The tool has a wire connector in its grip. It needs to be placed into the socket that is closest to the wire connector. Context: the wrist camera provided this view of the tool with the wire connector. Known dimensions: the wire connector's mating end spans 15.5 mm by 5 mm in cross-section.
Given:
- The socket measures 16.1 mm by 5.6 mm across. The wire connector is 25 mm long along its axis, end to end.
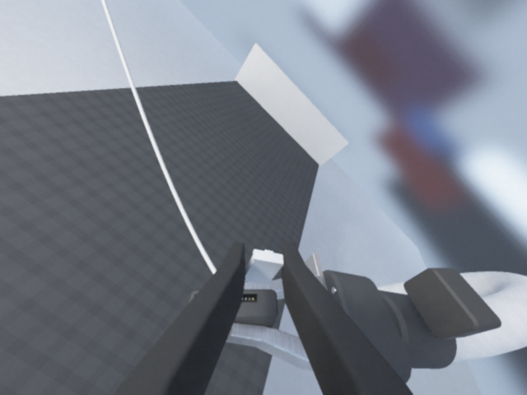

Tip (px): [255, 278]
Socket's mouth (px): [245, 298]
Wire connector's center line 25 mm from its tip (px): [269, 257]
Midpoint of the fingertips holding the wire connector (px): [263, 260]
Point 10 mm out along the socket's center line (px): [245, 292]
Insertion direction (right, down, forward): [-0.07, 0.75, 0.66]
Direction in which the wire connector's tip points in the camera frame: [-0.32, 0.72, 0.61]
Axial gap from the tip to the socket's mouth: 28.8 mm
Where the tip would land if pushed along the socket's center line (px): [253, 297]
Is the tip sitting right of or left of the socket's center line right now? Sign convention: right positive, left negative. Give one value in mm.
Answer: +5.5
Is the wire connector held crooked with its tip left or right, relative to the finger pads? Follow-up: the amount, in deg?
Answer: Left, 19°
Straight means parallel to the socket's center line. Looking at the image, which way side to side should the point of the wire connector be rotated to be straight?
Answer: Right
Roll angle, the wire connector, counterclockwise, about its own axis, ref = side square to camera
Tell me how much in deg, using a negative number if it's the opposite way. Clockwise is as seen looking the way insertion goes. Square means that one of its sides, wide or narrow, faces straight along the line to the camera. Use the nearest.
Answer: +30
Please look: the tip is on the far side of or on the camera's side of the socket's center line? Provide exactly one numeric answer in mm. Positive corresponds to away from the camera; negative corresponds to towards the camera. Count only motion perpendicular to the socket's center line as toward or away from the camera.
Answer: +0.2
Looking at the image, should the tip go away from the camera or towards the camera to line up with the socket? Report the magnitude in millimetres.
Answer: Towards, 0.2 mm
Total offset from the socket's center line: 5.5 mm
